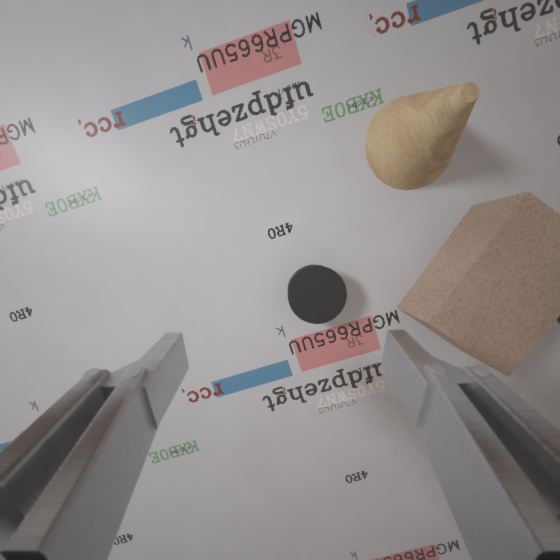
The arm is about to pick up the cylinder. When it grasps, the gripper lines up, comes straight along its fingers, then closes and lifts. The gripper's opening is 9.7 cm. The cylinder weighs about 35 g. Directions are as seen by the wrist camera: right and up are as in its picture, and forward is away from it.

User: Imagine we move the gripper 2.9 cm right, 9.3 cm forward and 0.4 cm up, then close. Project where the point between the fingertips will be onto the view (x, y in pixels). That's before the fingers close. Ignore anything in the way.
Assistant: [314, 313]

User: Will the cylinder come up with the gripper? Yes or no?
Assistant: Yes

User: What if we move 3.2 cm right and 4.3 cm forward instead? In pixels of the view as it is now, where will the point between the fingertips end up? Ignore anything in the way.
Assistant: [330, 330]

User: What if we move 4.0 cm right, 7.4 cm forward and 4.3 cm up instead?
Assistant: [332, 269]

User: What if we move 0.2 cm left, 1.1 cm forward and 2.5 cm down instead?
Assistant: [280, 390]

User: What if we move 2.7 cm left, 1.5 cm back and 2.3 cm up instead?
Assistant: [221, 305]
